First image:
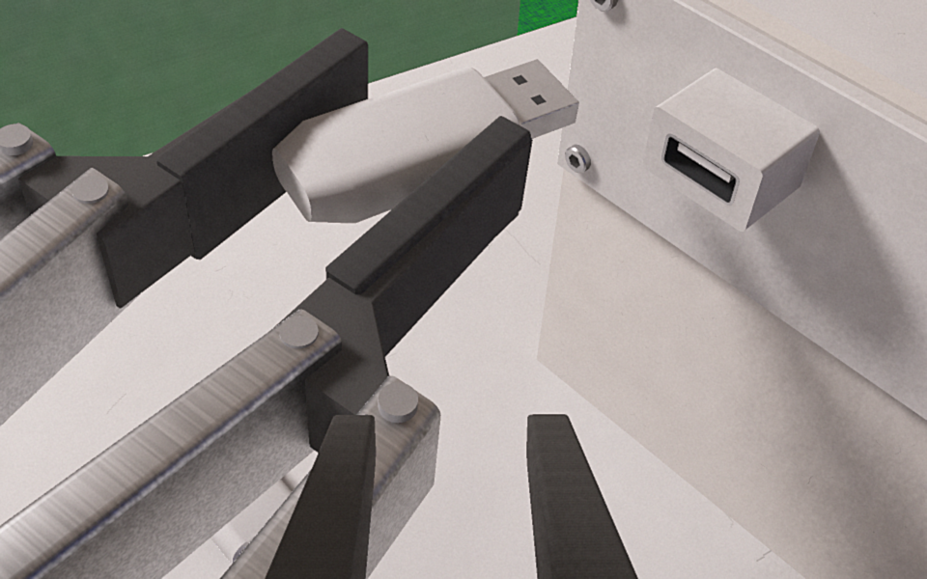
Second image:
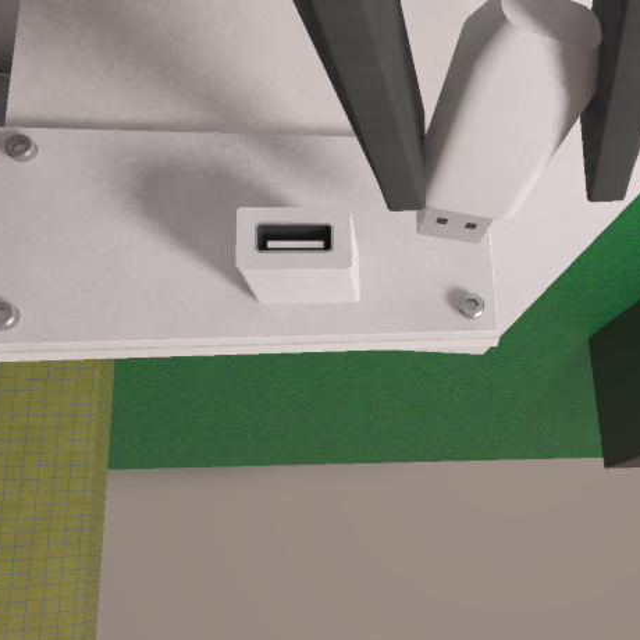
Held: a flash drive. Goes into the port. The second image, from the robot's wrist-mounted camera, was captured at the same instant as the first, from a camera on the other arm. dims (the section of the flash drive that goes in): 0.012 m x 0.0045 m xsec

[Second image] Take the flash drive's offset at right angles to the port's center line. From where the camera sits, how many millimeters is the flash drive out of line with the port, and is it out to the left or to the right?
27.5 mm, to the right

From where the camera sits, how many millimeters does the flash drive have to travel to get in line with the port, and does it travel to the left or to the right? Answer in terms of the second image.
27.5 mm, to the left

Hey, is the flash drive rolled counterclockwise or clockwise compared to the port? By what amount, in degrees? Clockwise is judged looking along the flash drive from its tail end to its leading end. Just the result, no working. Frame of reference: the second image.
Clockwise, 3 deg

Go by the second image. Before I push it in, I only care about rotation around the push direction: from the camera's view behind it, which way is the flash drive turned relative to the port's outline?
Clockwise
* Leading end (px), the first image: (557, 90)
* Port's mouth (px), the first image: (699, 169)
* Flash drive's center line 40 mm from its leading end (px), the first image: (332, 170)
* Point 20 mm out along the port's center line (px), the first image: (610, 233)
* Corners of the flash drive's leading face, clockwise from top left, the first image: (538, 57), (580, 101), (576, 123), (534, 79)
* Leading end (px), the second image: (448, 228)
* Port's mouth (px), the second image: (294, 237)
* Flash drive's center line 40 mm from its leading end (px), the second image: (530, 61)
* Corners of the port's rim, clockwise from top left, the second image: (257, 224), (330, 224), (331, 250), (257, 250)
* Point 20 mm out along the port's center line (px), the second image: (267, 165)
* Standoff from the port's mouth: 1.4 mm
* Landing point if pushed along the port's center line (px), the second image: (447, 233)
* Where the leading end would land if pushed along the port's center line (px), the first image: (562, 86)

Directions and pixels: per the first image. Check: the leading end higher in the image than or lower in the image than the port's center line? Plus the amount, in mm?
Higher, 22.2 mm

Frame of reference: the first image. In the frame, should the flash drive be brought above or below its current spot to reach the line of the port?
Below

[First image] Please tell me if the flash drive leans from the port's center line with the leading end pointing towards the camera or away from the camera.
Towards
